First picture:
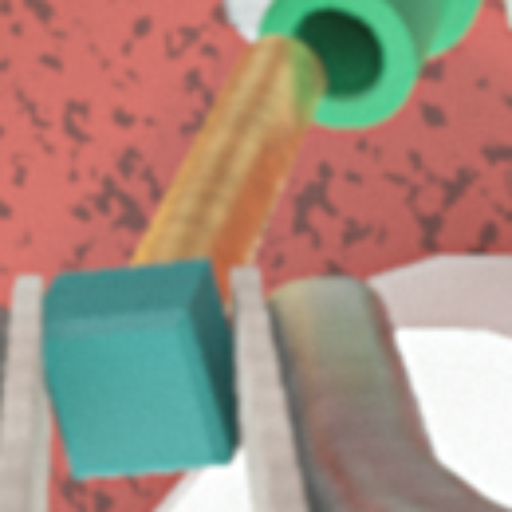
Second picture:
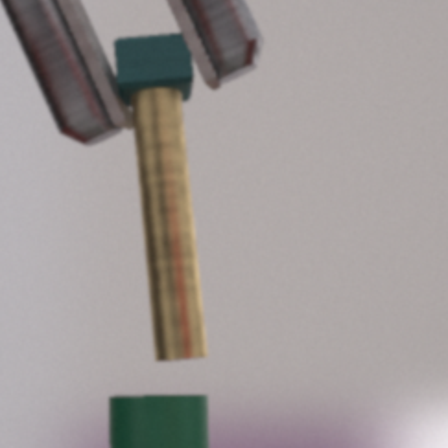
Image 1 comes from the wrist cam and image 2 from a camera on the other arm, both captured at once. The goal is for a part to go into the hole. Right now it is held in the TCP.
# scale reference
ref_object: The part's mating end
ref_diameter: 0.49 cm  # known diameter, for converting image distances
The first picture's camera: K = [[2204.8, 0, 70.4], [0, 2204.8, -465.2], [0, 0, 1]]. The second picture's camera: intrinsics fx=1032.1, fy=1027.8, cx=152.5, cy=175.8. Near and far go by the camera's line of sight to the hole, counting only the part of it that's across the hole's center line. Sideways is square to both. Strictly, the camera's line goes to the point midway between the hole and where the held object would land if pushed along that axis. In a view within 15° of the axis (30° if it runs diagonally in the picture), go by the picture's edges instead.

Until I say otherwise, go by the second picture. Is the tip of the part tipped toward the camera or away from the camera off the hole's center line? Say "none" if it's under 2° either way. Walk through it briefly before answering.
Tip at (181, 359)
30 mm back along its center line: (150, 46)
If it were straight, that would be at (174, 46)
The difference has a component of 2.0 px toward the camera
At about 3.58 px/mm, that's 2.0 / 3.58 = 0.6 mm
Its tail end leans asin(0.6 / 30) = 1° that way, so its tip points away from the camera
So: none
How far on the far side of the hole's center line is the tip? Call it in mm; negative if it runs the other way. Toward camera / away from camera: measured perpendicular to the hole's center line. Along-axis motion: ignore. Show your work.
The second picture: tip at (181, 359), hole at (158, 395)
The first picture: tip at (279, 77), hole at (335, 54)
Let g be the gap along the axis, d the offset away from the second picture's camera, and s the offset to the right in the second picture
s ≈ 2.2 mm
In the second picture it looks 3.2 mm out along the axis: 1.0 g - 0.02 d = 3.2
In the first picture it looks 2.6 mm out along the axis: 0.52 g + 0.66 d + 0.55 s = 2.6
Solving: g = 3.2 mm, d = -0.4 mm
So: -0.4
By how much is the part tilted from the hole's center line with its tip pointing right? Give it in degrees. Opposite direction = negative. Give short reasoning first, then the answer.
Tip at (181, 359)
30 mm back along its center line: (150, 46)
If it were straight, that would be at (174, 46)
The difference has a component of 23.9 px left
At about 10.34 px/mm, that's 23.9 / 10.34 = 2.3 mm
Its tail end leans asin(2.3 / 30) = 4° that way, so its tip points right
So: 4
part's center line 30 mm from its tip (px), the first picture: (125, 401)
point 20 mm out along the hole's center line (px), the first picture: (224, 250)
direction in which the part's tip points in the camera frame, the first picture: [0.30, -0.21, 0.93]
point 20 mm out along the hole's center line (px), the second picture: (154, 180)
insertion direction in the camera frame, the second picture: [0.02, 0.97, -0.23]
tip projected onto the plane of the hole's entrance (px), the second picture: (182, 395)
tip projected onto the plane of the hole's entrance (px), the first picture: (296, 50)
